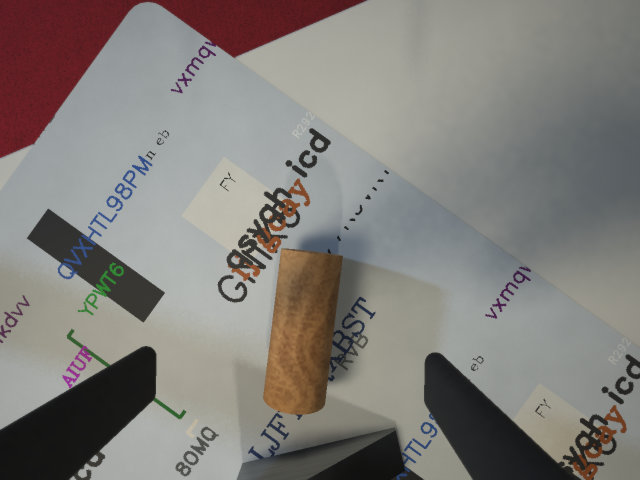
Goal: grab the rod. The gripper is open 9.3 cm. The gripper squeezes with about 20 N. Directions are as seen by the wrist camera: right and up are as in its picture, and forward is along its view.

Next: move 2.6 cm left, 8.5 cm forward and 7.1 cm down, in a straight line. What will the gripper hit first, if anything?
The steel wedge
